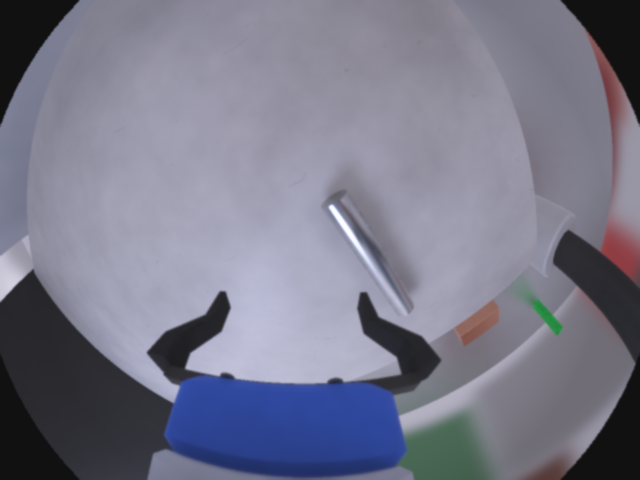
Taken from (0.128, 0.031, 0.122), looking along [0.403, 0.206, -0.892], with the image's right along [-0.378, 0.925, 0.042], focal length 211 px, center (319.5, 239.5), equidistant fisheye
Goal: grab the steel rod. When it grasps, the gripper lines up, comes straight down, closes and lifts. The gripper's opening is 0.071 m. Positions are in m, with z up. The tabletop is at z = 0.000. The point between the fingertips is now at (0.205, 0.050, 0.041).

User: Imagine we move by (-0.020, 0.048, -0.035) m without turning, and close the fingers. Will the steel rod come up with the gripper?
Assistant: Yes

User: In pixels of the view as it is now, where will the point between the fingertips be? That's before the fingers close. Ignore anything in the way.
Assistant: (372, 262)

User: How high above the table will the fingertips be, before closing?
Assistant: 0.006 m

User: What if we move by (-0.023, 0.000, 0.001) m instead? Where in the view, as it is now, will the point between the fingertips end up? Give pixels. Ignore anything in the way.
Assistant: (307, 269)

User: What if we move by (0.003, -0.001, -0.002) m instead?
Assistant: (287, 303)
